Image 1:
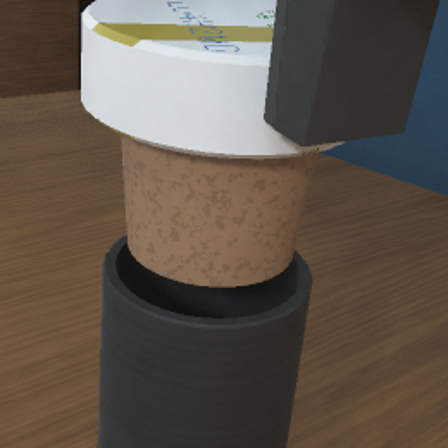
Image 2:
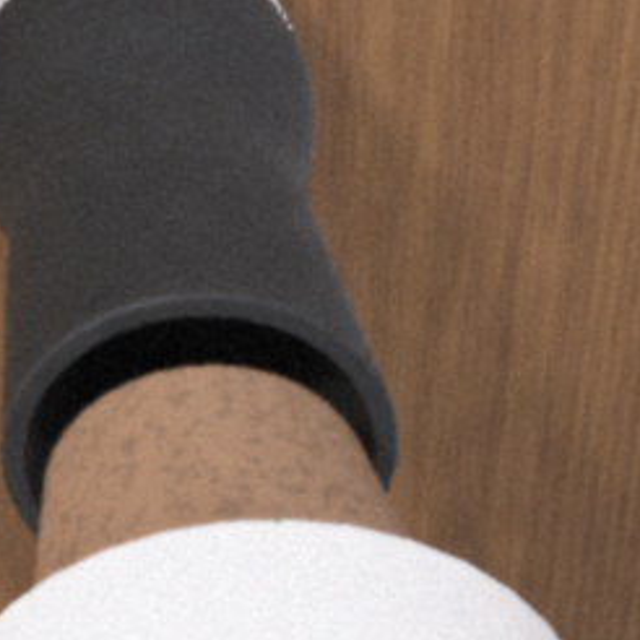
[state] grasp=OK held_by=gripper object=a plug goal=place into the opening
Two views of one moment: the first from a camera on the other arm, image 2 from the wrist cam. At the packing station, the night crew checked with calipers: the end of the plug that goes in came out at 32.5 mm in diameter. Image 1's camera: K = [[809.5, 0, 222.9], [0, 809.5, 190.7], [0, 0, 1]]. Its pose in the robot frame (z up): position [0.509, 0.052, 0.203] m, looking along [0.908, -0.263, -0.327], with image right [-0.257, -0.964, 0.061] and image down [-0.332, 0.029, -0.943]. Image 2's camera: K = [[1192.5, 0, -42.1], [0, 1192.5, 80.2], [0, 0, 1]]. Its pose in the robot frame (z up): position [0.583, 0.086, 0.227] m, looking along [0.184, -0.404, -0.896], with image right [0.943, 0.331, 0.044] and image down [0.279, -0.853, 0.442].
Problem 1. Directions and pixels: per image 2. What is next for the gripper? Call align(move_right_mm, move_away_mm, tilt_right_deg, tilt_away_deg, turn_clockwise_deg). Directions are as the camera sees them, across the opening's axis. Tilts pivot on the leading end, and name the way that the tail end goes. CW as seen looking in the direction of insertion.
align(0.0, -0.1, 0, 0, 0)
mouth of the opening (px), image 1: (208, 265)
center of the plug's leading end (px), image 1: (210, 243)
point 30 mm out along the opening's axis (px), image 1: (223, 105)
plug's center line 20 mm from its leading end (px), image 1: (220, 136)
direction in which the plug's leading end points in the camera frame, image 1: [-0.08, 0.90, 0.42]
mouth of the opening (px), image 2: (197, 460)
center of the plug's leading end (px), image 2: (204, 496)
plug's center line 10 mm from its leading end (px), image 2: (221, 583)
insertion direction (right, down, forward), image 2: [0.06, -0.41, 0.91]
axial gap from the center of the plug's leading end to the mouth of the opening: 4.6 mm
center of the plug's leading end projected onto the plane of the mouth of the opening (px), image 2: (198, 460)
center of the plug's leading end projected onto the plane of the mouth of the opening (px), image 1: (208, 265)
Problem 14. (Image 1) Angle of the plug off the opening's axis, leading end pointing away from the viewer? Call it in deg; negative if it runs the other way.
0
